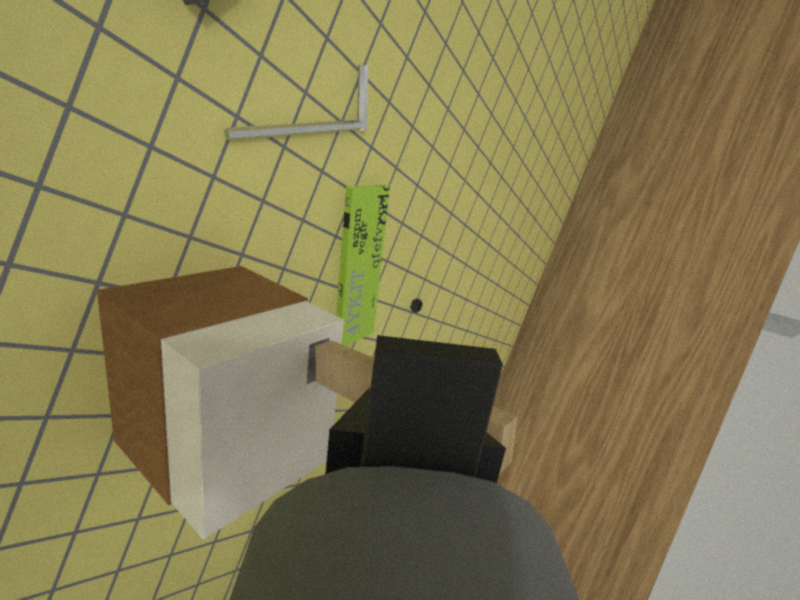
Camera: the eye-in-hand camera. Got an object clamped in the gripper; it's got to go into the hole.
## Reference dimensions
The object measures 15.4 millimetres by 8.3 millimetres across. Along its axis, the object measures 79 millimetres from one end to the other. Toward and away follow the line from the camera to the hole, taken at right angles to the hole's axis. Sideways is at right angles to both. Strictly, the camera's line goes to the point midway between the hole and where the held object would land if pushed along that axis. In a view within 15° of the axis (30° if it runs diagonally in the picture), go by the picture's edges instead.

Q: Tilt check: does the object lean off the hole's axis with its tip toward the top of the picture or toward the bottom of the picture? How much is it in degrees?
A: 4° down
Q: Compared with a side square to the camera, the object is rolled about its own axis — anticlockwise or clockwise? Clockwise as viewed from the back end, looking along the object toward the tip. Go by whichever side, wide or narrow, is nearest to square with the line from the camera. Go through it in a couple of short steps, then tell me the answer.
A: Across its tip, its midline runs from [323, 343] to [324, 379]
Square to the camera, that would run from [332, 343] to [315, 379]
So it's rolled about 35° anticlockwise
So: anticlockwise
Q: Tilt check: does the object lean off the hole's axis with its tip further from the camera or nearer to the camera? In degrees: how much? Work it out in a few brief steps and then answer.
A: If it were straight, the object would be seen about 52° from end-on
It's seen about 46° from end-on
Its back end leans 52 - 46 = 6° nearer to the camera, so its tip points further from the camera
So: 6° further
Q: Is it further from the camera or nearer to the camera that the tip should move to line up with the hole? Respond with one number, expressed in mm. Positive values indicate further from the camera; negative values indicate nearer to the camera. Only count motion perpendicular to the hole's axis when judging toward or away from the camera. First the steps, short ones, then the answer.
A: Tip at [324, 361], hole at [318, 360]
Gap along the axis ≈ 1.2 mm
Pushed straight in, it lands at [321, 360]
Its miss has a component of 2.9 px further from the camera
Scale that way ≈ 1.59 px/mm
Offset = 2.9 / 1.59 = 1.8 mm
So: -1.8
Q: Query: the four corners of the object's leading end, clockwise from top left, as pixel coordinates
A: [315, 346], [332, 340], [332, 375], [316, 382]
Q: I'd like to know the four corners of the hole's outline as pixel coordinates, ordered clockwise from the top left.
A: [309, 344], [329, 337], [326, 375], [306, 384]
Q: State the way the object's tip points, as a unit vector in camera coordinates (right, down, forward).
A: [-0.75, -0.21, 0.63]
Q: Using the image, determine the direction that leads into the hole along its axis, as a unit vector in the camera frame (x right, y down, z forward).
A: [-0.76, -0.32, 0.56]
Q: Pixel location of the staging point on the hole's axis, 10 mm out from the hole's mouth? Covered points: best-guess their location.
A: [335, 371]
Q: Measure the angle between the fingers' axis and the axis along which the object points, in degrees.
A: 49
